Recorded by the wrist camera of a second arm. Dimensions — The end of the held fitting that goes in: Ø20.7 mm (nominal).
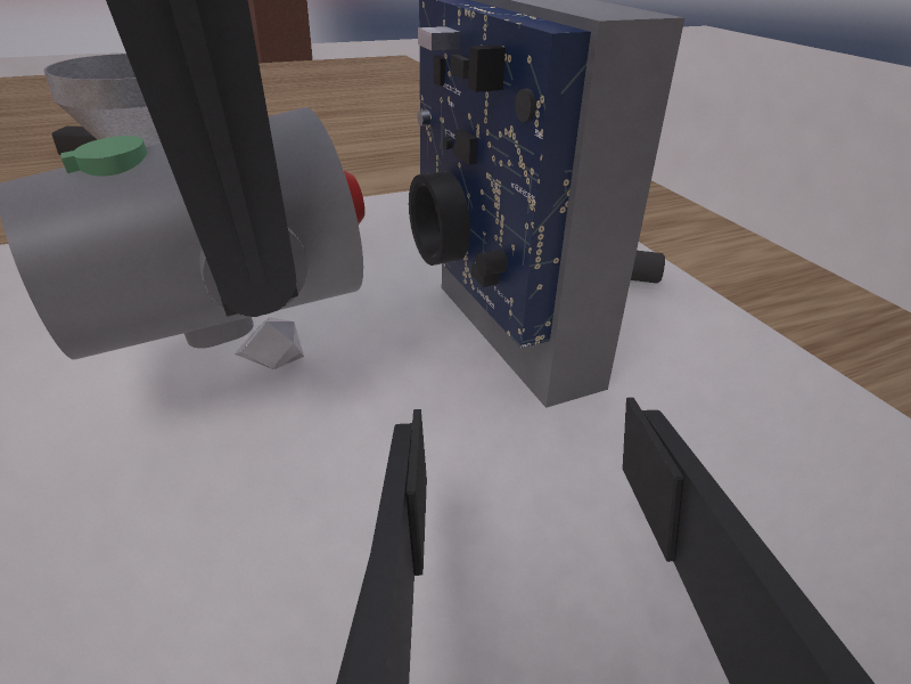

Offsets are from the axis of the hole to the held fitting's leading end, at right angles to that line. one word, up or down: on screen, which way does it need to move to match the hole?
down
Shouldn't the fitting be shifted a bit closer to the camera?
No
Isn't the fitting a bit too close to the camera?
Yes
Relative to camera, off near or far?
Near
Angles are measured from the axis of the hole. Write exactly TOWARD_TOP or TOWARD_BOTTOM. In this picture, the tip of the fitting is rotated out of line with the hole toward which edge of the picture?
TOWARD_TOP
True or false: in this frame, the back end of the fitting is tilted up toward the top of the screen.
False
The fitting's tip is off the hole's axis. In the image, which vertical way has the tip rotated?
Up
